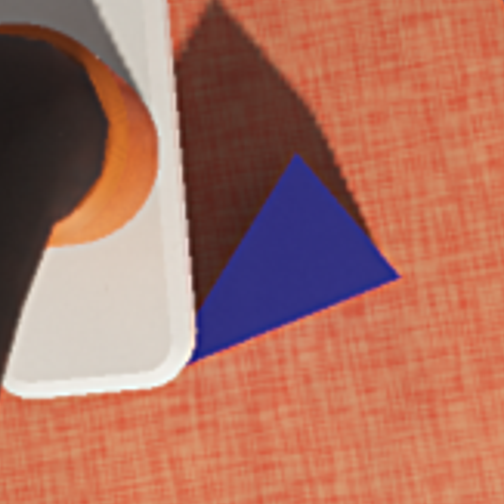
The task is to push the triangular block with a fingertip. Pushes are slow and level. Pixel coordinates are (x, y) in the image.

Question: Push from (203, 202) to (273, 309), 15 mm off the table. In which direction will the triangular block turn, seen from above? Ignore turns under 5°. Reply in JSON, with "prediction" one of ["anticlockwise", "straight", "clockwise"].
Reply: {"prediction": "anticlockwise"}
